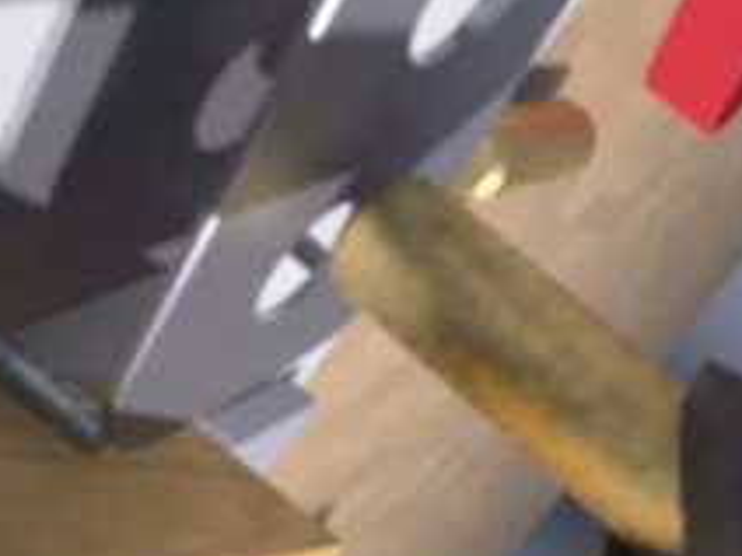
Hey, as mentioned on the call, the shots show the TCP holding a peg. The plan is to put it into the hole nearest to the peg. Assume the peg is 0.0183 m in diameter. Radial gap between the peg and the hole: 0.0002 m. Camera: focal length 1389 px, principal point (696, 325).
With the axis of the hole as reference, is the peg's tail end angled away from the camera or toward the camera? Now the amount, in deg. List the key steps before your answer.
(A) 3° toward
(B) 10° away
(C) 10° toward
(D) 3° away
If it were straight, the peg would be seen about 75° from end-on
It's seen about 65° from end-on
Its tail end leans 75 - 65 = 10° toward the camera, so its tip points away from the camera
Answer: C
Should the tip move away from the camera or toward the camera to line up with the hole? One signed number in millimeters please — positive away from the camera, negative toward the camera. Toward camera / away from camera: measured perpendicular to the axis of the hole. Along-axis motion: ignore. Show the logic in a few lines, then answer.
Tip at (374, 225), hole at (309, 262)
Gap along the axis ≈ 3.6 mm
Pushed straight in, it lands at (351, 207)
Its miss has a component of 2.9 px toward the camera
Scale that way ≈ 2.27 px/mm
Offset = 2.9 / 2.27 = 1.3 mm
Answer: 1.3
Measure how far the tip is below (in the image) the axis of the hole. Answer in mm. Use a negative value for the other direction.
-8.6
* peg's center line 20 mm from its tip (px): (490, 323)
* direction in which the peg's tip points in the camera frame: [-0.76, -0.61, 0.22]
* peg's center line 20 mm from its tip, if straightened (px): (499, 324)
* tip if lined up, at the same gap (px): (332, 279)
